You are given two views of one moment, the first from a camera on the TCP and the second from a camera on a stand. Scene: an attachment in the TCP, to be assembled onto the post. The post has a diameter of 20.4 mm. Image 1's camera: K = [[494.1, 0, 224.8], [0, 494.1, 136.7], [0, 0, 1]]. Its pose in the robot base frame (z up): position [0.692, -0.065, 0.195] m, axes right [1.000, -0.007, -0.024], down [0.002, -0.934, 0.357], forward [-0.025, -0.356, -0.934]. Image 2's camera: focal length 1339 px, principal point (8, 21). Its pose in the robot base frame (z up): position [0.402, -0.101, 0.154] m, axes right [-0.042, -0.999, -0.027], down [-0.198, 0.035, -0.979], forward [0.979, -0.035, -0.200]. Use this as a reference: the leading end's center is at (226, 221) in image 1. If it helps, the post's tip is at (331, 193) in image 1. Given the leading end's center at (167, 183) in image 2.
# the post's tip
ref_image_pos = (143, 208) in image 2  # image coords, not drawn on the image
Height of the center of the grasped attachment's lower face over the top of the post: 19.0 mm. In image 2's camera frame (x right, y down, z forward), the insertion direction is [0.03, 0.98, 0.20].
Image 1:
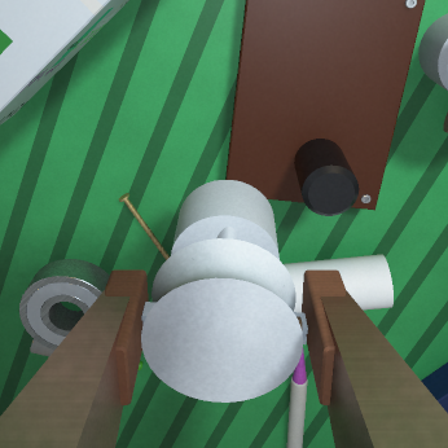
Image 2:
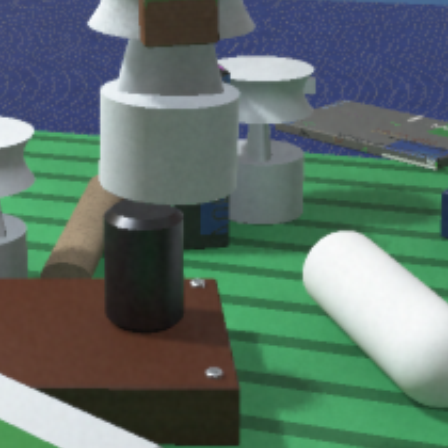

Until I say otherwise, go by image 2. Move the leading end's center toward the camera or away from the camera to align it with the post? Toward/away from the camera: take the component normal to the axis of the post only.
away

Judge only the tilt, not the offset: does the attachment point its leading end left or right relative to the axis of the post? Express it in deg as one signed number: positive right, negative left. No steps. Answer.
-1

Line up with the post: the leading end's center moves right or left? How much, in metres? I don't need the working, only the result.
0.006 m left

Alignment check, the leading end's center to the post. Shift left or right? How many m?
0.006 m left

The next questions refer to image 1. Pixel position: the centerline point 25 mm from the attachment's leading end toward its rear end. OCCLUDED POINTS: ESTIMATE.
(224, 270)

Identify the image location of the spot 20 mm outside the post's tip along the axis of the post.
(342, 223)

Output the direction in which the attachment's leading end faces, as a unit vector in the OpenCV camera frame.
[0.02, -0.38, 0.92]

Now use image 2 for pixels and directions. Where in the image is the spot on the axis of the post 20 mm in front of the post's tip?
(143, 133)

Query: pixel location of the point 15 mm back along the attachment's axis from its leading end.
(169, 118)

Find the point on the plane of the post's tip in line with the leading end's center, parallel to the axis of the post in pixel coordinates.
(168, 262)

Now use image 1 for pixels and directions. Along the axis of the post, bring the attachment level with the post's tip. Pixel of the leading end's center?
(227, 194)
